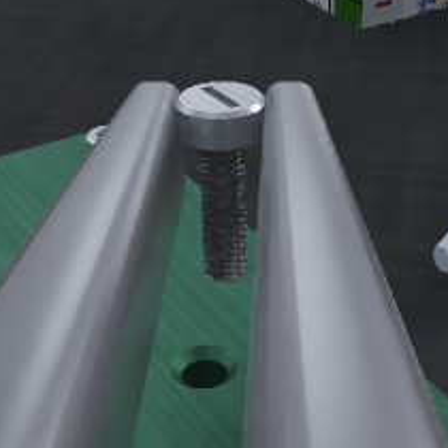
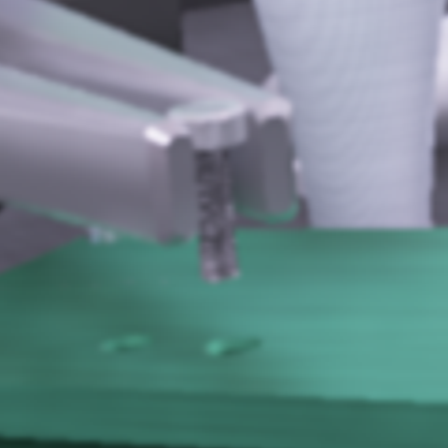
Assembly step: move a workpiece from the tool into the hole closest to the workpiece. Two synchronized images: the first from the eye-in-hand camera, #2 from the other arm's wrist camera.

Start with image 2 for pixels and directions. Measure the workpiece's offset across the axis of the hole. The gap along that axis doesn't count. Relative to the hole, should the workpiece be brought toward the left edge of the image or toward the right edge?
It should be brought toward the right edge.

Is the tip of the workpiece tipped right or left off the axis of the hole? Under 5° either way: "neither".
neither

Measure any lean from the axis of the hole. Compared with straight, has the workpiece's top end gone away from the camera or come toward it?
Toward

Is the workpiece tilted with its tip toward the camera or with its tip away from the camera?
It's tilted 3° with its tip away from the camera.

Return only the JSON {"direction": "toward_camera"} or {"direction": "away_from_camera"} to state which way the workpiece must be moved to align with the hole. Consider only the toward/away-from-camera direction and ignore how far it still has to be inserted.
{"direction": "away_from_camera"}
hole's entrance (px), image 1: [204, 366]
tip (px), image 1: [225, 272]
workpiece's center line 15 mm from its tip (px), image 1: [221, 149]
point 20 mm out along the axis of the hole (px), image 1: [197, 213]
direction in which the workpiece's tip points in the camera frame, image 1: [0.00, 0.92, 0.39]
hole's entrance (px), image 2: [232, 345]
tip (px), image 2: [220, 276]
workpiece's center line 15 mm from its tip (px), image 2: [209, 158]
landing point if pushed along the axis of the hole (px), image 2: [228, 355]
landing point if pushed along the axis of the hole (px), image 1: [227, 346]
